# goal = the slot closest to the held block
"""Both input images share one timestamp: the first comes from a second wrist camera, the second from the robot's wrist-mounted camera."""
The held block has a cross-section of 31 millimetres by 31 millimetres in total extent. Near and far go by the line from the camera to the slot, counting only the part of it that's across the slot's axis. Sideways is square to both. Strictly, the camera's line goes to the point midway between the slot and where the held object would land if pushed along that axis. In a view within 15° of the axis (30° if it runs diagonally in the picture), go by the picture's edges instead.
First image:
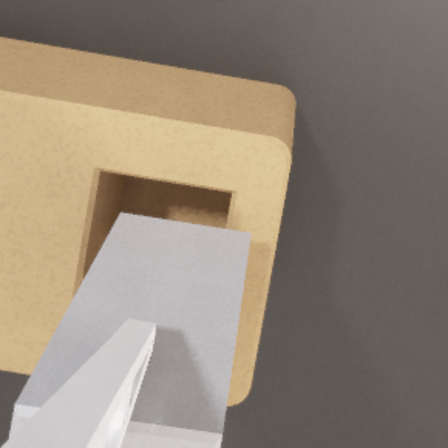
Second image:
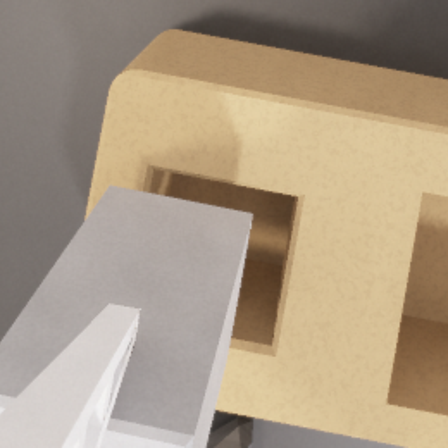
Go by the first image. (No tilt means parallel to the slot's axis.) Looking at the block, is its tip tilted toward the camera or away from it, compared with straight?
away
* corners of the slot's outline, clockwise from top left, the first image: (98, 173), (231, 195), (208, 324), (76, 302)
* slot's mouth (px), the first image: (153, 249)
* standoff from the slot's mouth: 0.0092 m
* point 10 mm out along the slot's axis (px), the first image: (143, 274)
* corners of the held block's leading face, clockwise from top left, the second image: (114, 187), (248, 214), (224, 351), (90, 323)
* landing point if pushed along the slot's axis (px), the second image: (178, 245)
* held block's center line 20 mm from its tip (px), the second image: (141, 335)
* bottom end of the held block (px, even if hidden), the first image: (175, 285)
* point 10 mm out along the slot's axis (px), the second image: (203, 286)

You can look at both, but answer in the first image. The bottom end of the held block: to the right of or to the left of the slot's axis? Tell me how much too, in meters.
0.0080 m right
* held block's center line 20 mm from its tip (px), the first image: (156, 345)
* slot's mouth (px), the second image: (211, 260)

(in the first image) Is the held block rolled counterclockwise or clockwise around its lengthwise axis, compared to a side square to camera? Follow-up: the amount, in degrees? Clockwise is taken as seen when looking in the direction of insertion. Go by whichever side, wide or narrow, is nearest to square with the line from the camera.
7 degrees counterclockwise
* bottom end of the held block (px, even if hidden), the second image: (169, 269)
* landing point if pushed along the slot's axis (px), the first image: (183, 261)

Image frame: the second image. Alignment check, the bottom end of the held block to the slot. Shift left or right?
right
